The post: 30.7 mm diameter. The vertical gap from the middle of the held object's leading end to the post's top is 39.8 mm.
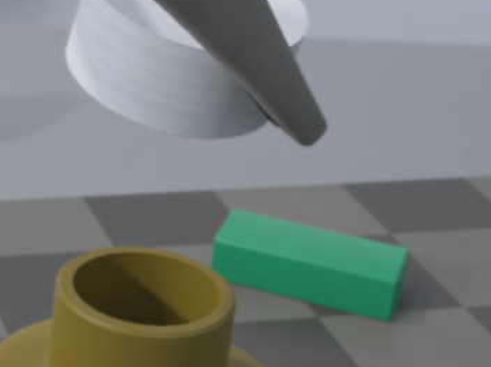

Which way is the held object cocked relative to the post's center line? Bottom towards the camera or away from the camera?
away
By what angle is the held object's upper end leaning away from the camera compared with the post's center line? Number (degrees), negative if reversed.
-9
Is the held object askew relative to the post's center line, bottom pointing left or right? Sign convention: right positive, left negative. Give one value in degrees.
-10
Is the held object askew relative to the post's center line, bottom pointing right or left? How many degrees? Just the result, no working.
left, 10 deg
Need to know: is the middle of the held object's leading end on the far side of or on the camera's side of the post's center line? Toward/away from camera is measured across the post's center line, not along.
camera's side
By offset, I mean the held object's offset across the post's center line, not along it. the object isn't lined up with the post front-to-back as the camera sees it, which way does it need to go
back, away from the camera
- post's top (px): [145, 287]
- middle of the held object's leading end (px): [170, 75]
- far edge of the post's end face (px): [150, 247]
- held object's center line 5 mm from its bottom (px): [179, 50]
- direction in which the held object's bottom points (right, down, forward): [-0.17, 0.80, 0.57]
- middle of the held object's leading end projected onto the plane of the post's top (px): [144, 290]
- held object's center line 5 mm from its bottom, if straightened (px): [173, 46]
